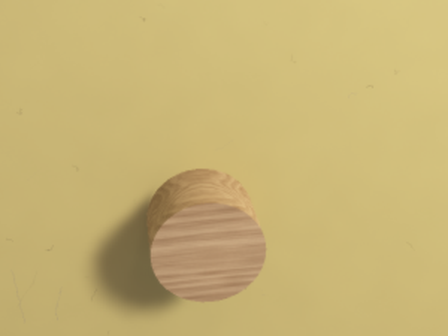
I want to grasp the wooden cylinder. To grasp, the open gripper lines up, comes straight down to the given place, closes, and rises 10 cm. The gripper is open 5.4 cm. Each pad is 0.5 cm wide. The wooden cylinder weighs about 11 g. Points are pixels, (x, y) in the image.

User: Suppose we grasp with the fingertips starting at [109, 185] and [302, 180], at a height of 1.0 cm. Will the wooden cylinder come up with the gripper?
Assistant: No.
